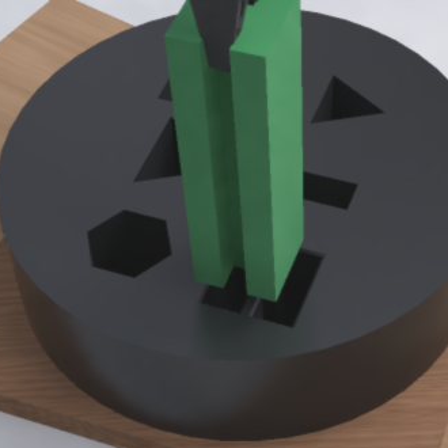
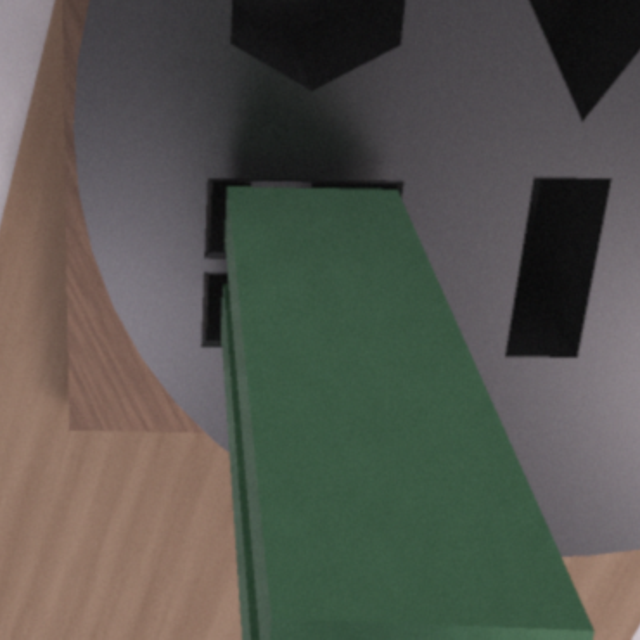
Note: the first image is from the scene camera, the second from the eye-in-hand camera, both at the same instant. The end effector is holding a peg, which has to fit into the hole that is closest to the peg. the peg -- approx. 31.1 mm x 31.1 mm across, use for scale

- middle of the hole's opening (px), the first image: [262, 277]
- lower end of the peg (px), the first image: [249, 259]
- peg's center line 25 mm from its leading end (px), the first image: [246, 213]
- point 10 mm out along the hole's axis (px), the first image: [261, 260]
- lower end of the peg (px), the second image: [306, 264]
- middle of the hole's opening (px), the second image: [298, 266]
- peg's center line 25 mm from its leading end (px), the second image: [321, 328]
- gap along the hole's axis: 8 mm
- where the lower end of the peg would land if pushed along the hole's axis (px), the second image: [301, 245]
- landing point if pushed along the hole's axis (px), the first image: [250, 274]

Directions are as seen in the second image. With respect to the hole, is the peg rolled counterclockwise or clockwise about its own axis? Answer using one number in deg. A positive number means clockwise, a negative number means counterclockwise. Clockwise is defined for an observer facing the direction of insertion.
0

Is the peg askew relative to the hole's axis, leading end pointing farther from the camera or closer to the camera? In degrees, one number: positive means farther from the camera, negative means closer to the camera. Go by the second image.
1

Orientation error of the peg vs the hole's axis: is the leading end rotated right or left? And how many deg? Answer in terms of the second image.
1° right

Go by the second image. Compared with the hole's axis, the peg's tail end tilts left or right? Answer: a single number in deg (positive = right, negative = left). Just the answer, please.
-1

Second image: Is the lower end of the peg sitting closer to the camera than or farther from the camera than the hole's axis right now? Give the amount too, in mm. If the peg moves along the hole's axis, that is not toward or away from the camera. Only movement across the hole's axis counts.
4 mm closer

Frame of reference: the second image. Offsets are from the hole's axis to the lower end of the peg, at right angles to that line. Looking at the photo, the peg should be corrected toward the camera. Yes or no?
No

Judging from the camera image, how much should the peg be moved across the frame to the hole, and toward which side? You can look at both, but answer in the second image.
2 mm toward the left

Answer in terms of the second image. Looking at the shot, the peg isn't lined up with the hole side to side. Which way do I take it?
Left
